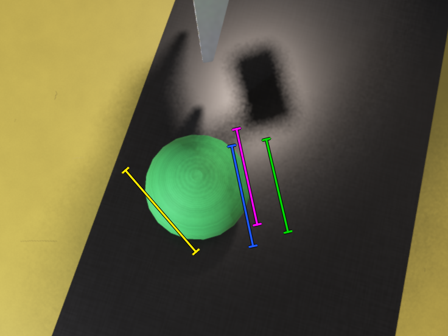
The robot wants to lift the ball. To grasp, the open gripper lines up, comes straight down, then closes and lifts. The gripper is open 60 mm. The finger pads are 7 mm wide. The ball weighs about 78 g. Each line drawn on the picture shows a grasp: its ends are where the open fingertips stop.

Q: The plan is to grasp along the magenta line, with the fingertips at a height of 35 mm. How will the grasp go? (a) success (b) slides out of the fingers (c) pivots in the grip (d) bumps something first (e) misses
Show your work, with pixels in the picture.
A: Open fingertips: [236, 128] and [257, 224]
Way in: clear.
The fingers overlap it by 12 mm from their tips.
They meet a corner or a slope.
That's too steep for friction to hold.
Answer: b
